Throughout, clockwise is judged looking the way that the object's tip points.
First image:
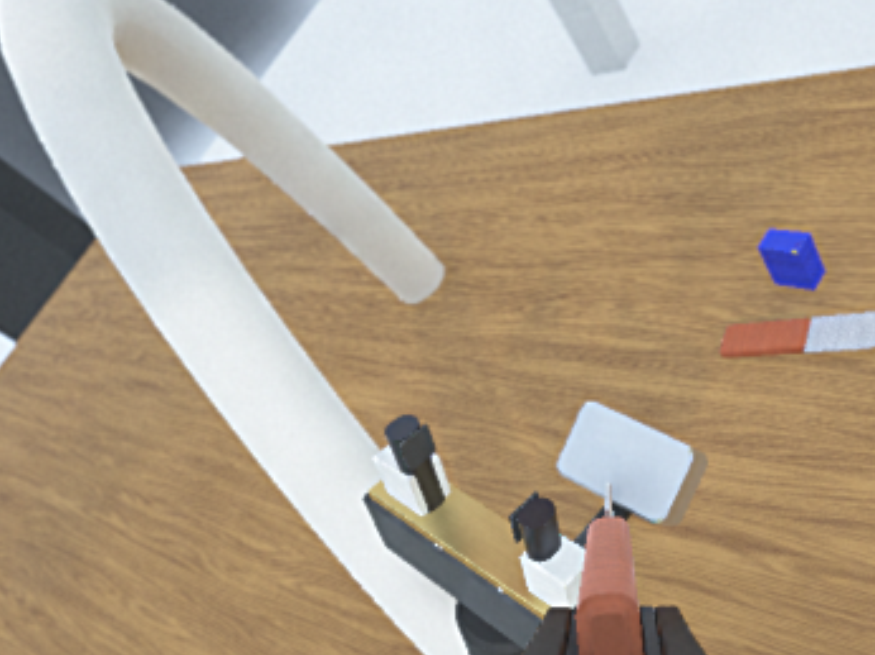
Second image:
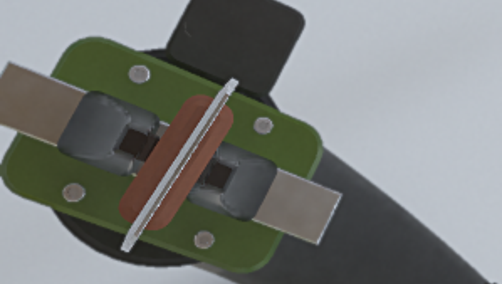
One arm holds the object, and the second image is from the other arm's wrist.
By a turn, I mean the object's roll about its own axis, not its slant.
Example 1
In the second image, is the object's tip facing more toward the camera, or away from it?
Toward
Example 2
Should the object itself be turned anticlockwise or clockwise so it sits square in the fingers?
Clockwise
